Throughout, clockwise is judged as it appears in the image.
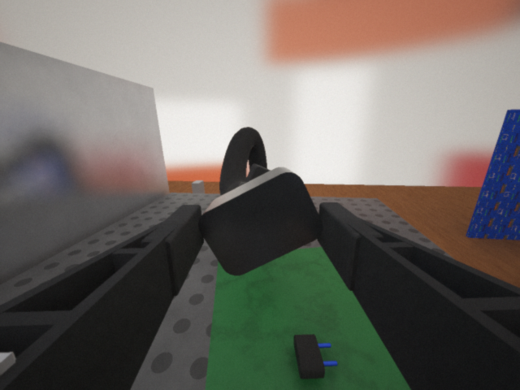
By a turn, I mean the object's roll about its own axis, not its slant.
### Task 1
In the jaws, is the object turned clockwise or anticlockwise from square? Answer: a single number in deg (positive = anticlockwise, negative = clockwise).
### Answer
27
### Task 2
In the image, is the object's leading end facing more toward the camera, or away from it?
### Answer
Away
